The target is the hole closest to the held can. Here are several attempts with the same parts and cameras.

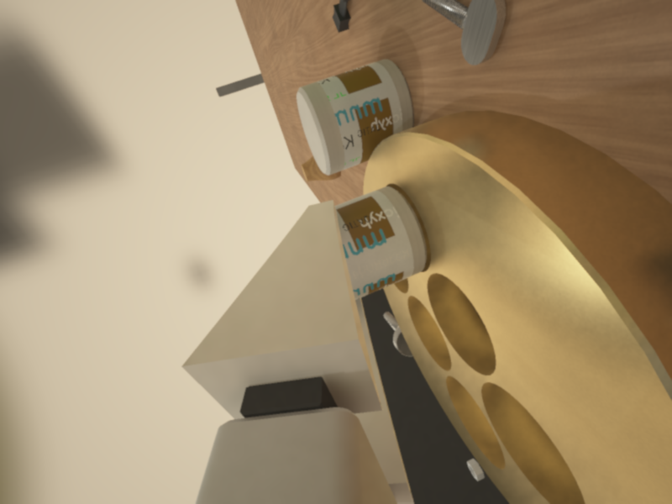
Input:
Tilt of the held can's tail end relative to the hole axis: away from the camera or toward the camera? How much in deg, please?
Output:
0 degrees
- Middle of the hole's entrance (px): (404, 228)
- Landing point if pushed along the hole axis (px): (404, 228)

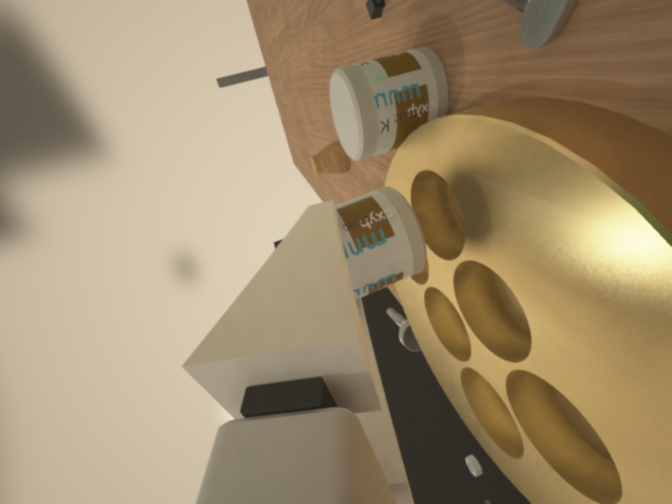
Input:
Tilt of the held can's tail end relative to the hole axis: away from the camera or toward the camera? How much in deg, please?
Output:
Away, 2 degrees
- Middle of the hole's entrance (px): (434, 216)
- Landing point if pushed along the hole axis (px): (433, 218)

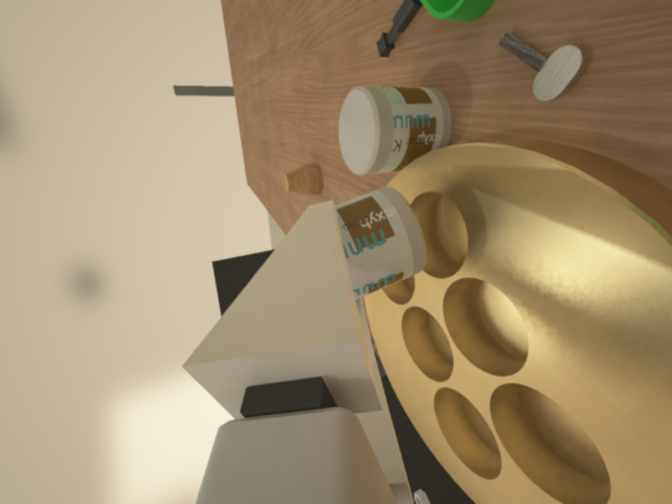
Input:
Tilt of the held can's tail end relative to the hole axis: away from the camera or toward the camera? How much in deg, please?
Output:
Away, 16 degrees
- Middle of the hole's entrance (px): (432, 235)
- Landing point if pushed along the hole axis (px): (433, 222)

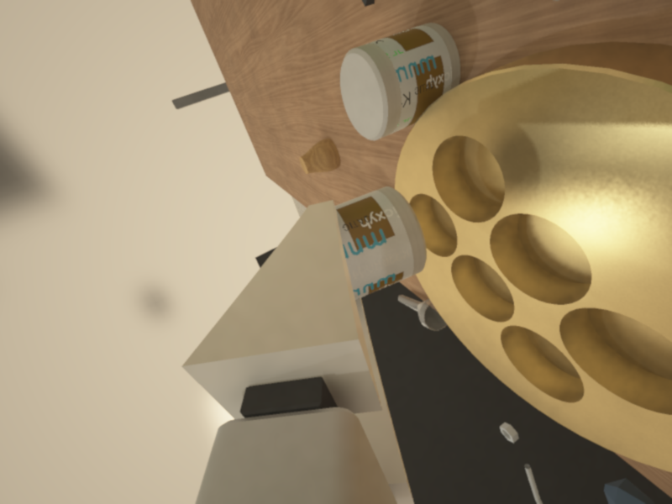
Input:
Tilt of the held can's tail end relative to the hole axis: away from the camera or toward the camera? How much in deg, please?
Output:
Away, 7 degrees
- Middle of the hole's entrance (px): (464, 181)
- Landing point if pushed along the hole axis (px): (464, 196)

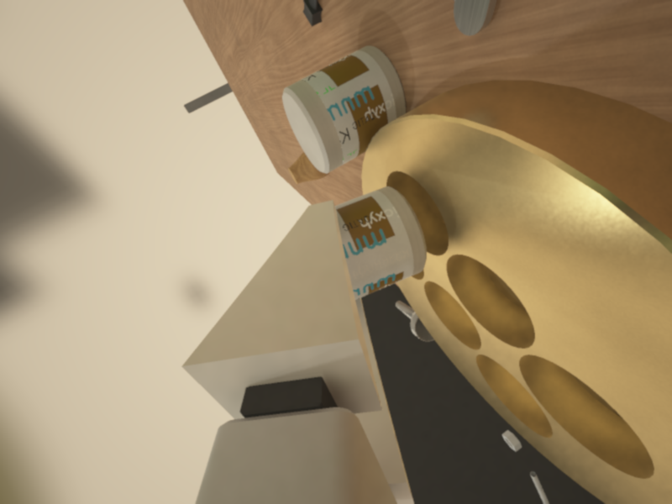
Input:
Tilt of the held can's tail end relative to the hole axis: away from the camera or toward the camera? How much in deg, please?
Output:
0 degrees
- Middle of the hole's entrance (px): (414, 214)
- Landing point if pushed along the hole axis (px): (415, 221)

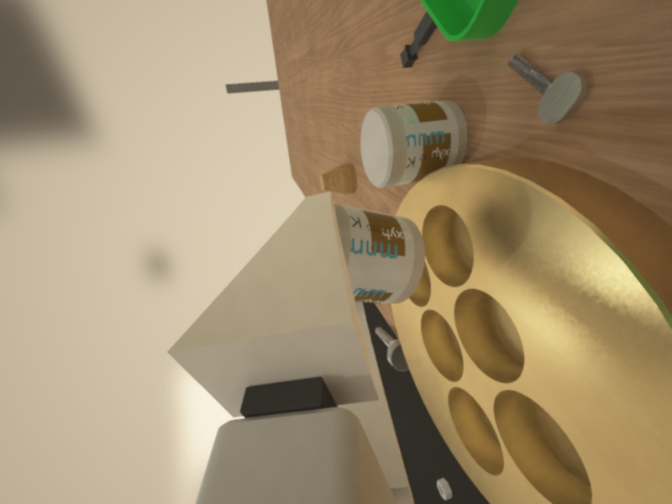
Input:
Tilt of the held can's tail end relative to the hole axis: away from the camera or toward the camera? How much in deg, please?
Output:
Toward, 13 degrees
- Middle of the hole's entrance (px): (444, 246)
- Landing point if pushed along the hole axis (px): (448, 249)

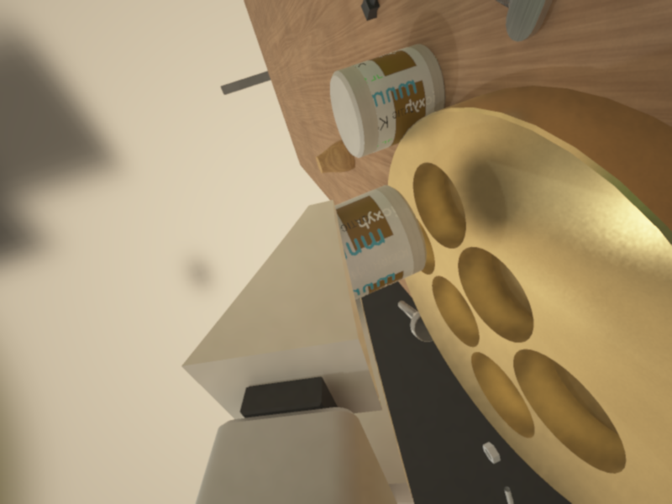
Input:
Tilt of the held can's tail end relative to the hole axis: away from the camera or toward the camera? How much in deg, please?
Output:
Away, 2 degrees
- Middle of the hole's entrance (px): (436, 206)
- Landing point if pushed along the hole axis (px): (443, 211)

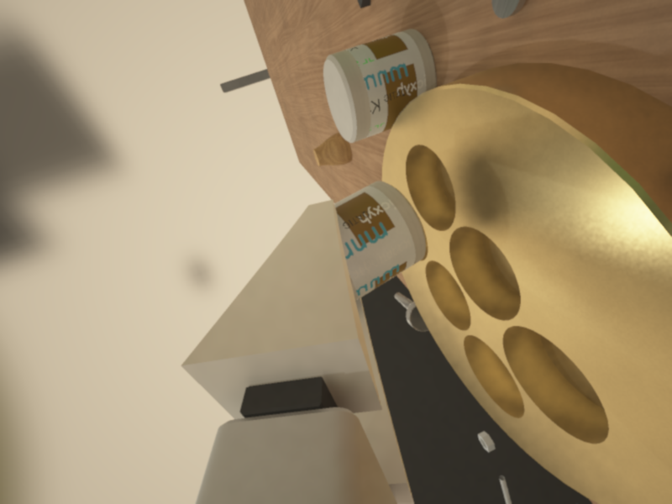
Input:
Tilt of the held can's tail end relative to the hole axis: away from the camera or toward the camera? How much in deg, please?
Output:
Toward, 5 degrees
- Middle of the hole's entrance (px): (427, 189)
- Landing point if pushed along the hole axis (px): (436, 205)
